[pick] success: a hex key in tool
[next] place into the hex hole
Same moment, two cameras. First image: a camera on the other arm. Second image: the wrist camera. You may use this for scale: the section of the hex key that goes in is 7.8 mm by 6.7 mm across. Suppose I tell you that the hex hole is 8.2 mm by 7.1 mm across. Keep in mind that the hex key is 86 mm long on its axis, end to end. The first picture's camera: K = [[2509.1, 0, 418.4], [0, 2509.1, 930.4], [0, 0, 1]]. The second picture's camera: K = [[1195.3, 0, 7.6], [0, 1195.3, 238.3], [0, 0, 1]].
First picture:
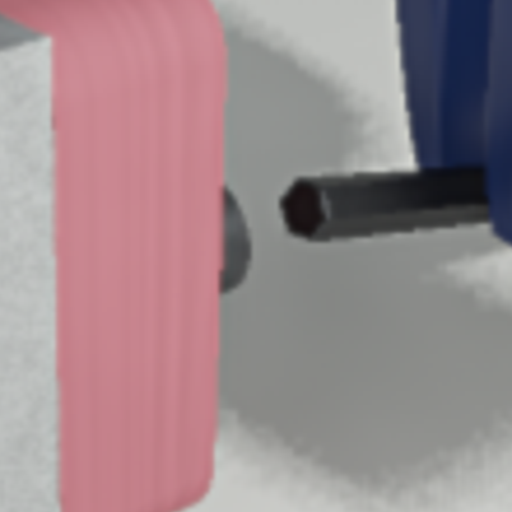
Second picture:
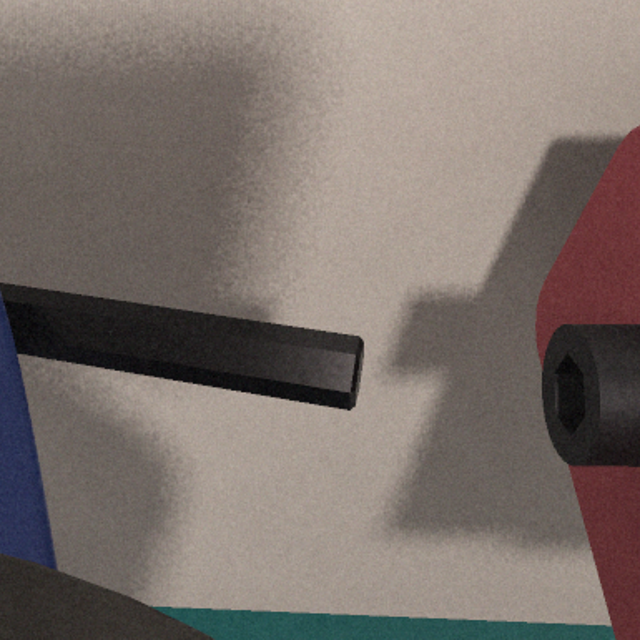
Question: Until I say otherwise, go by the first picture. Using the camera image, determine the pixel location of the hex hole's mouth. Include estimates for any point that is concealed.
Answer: (207,231)
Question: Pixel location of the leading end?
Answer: (302,210)
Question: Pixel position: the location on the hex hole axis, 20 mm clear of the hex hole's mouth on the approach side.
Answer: (330,184)
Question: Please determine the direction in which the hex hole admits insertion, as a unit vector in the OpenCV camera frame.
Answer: [-0.67, 0.44, -0.59]
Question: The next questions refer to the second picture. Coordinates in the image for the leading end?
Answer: (359,374)
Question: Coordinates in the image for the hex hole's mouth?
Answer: (569,394)
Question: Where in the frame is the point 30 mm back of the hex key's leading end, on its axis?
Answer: (84,330)
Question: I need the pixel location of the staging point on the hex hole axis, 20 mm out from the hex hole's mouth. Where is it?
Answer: (363,393)
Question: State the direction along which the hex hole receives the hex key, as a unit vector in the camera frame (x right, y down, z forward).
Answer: [1.00, 0.00, -0.05]
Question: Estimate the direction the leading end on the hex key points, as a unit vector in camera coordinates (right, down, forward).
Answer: [0.93, 0.13, -0.35]
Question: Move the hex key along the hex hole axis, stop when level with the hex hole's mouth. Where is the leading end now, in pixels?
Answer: (548,375)
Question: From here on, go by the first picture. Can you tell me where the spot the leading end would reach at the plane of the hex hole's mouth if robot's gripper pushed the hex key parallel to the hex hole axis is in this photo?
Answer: (186,255)
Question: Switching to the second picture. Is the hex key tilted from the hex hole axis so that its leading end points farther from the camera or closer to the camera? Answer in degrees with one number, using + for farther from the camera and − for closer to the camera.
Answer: -17
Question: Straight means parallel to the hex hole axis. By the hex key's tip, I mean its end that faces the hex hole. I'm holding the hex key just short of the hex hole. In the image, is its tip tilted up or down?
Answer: Down
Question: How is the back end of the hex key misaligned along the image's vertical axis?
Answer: Tilted up
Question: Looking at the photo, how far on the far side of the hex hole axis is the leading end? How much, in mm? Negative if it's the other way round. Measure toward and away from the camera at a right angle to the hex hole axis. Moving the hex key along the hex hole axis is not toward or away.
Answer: 5
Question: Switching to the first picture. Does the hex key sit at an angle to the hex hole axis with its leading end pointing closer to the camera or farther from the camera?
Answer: Closer
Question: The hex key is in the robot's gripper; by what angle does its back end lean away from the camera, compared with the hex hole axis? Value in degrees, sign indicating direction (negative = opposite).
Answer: 17
